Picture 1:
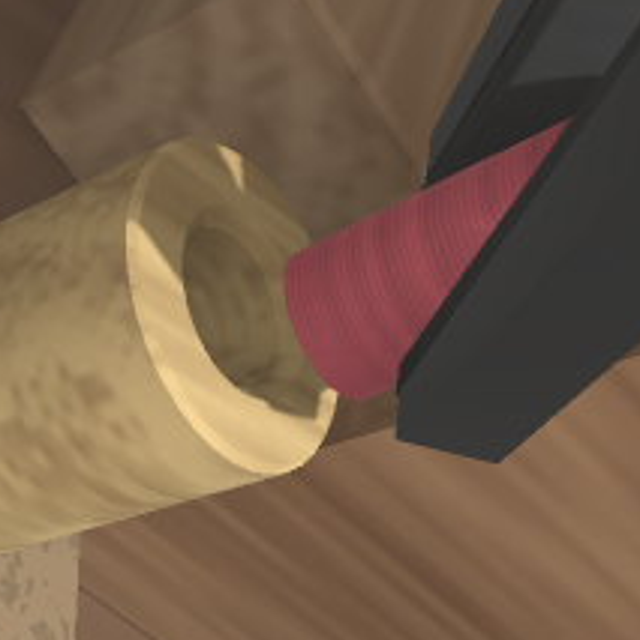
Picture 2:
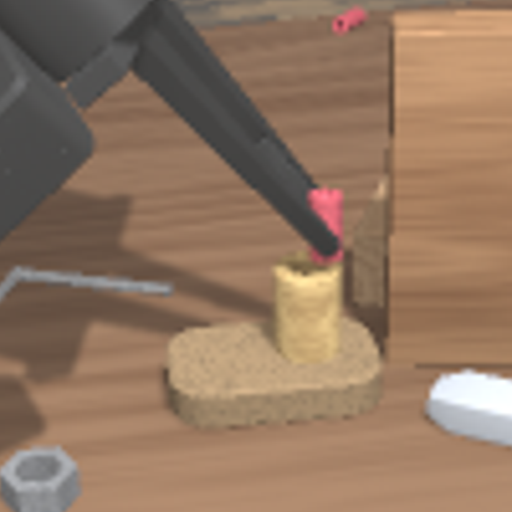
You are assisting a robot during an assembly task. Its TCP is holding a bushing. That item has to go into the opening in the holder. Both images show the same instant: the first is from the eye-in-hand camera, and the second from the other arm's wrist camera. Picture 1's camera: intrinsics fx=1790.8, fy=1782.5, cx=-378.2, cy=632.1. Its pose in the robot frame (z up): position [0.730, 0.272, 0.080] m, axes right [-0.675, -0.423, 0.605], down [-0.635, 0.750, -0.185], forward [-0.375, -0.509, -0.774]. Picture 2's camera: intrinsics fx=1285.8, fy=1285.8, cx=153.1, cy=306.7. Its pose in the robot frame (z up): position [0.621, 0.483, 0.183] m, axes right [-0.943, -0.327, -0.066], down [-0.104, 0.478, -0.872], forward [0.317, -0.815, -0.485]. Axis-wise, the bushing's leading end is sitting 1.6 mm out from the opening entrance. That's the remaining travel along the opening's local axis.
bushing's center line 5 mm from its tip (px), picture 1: (427, 282)
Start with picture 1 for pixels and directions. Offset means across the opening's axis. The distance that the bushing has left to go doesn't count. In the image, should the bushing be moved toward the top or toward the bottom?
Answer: Top
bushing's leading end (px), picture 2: (325, 258)
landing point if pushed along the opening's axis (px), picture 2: (325, 264)
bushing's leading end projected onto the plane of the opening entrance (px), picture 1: (300, 336)
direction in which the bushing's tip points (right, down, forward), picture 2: [0.06, 0.93, 0.38]
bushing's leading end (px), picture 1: (330, 325)
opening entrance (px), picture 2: (307, 266)
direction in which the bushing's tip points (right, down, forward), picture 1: [-0.63, 0.29, 0.72]
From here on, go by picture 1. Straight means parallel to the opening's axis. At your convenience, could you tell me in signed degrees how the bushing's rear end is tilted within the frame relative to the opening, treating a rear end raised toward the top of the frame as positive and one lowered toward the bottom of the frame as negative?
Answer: +5.1°
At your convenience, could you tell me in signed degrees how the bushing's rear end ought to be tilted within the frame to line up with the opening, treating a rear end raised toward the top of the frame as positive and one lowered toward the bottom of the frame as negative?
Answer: -5.1°
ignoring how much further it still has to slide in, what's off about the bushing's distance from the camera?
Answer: it's too far
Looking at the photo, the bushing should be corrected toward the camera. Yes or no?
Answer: Yes
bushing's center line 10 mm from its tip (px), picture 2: (325, 220)
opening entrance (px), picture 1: (244, 302)
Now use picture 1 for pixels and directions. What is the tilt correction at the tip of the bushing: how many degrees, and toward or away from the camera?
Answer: 4.8° away from the camera
